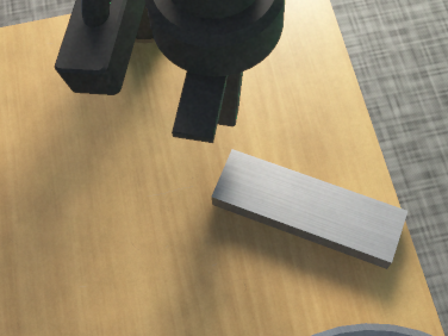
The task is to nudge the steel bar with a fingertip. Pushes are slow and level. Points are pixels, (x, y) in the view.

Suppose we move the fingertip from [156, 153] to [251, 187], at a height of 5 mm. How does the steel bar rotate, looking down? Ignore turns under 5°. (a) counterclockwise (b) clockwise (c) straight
c
